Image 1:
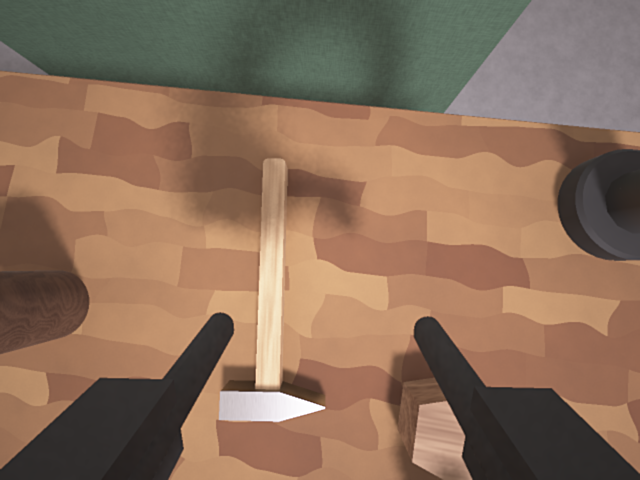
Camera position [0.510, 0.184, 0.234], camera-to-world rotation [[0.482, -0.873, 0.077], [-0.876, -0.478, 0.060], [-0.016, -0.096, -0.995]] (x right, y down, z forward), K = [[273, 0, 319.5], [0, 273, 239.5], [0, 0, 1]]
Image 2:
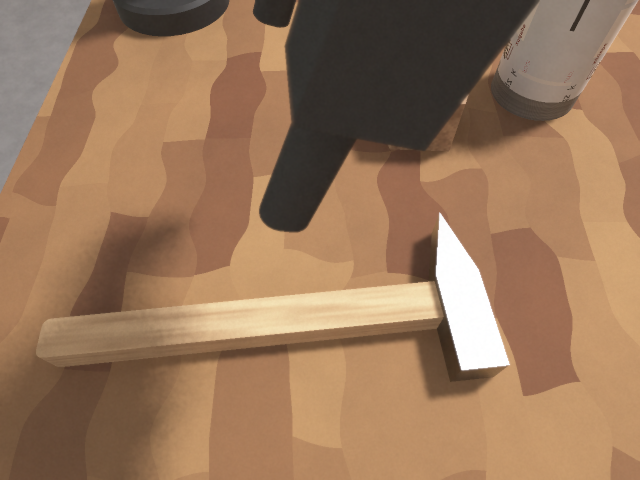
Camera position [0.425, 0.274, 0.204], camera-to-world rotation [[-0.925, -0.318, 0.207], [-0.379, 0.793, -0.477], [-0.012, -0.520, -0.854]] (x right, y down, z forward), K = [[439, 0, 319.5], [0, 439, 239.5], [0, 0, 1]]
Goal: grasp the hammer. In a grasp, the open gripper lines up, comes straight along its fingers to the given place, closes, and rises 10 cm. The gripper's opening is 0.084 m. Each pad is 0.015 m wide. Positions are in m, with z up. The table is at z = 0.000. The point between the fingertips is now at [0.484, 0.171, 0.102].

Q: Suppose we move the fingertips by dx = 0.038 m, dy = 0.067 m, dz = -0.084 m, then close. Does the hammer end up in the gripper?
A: No

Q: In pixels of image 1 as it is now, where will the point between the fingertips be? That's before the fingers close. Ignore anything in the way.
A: [272, 219]
